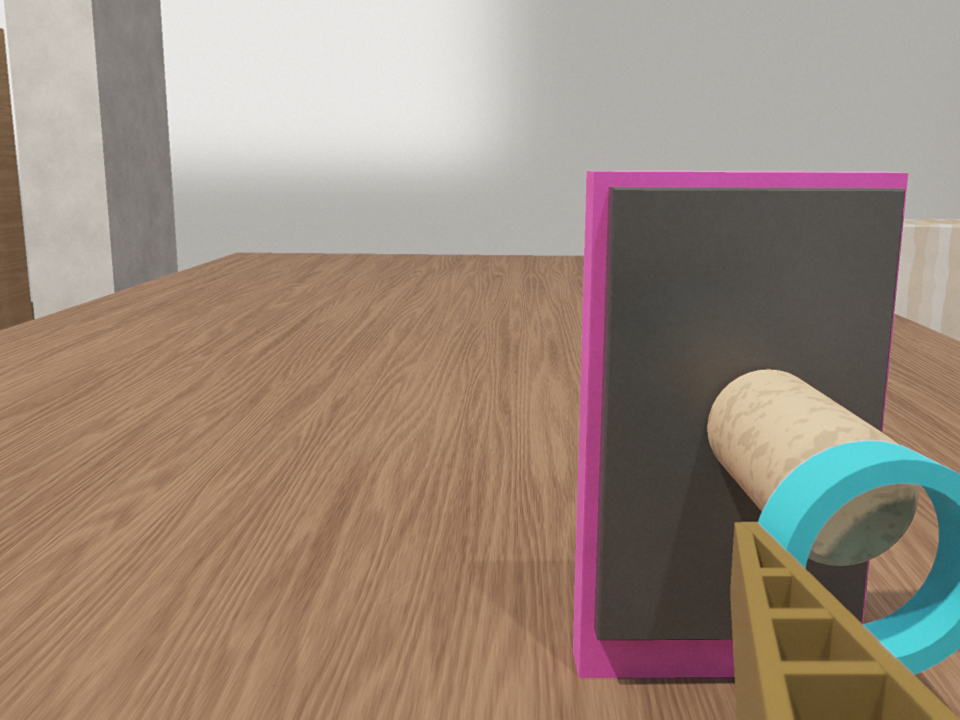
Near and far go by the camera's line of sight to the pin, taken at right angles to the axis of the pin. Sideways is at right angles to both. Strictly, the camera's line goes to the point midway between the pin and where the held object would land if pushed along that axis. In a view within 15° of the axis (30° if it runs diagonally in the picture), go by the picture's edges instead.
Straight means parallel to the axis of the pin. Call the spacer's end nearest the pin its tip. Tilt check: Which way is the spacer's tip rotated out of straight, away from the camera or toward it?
The tip is rotated 3° toward the camera.
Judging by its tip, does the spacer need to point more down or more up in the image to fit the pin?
up
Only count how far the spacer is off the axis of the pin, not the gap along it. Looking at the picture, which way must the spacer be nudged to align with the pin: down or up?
Up
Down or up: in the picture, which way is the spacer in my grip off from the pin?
down
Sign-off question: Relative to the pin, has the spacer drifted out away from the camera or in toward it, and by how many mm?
Out away from the camera, 4.0 mm
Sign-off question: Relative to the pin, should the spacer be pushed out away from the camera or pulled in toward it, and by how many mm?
In toward the camera, 4.0 mm
